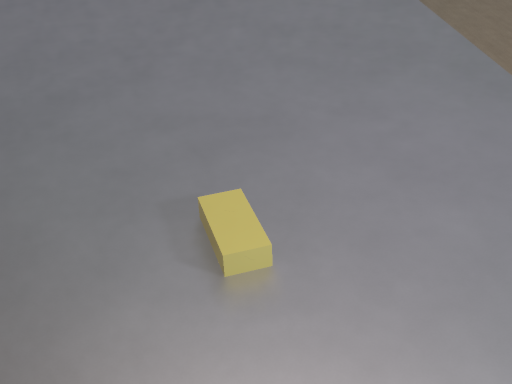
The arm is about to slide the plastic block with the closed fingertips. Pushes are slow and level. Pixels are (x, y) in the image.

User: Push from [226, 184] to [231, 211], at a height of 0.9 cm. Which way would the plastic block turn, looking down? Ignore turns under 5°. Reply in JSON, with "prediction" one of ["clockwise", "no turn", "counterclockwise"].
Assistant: {"prediction": "no turn"}
